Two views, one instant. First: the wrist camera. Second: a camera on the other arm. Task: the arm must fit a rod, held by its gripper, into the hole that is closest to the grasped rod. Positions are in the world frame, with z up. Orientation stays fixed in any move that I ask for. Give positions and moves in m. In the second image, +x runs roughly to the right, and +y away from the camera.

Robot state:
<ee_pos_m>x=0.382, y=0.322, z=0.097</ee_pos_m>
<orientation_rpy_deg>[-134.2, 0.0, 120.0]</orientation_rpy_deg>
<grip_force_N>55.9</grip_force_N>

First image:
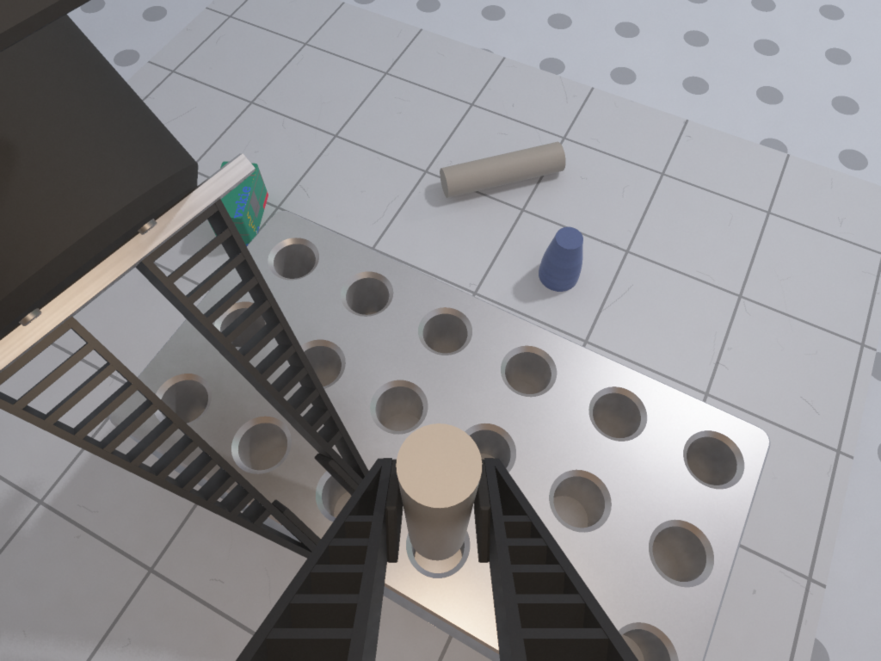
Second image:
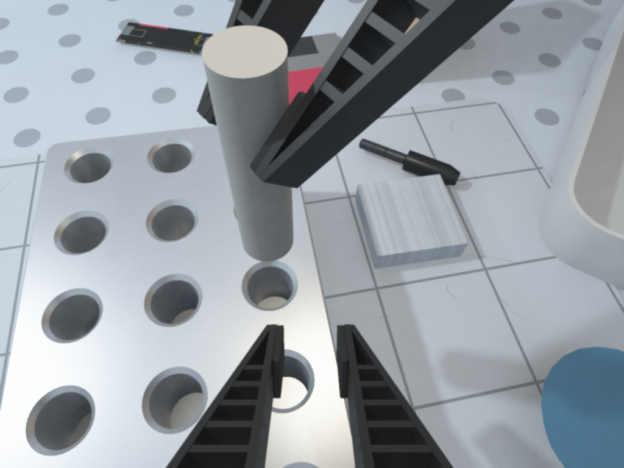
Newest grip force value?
55.9 N
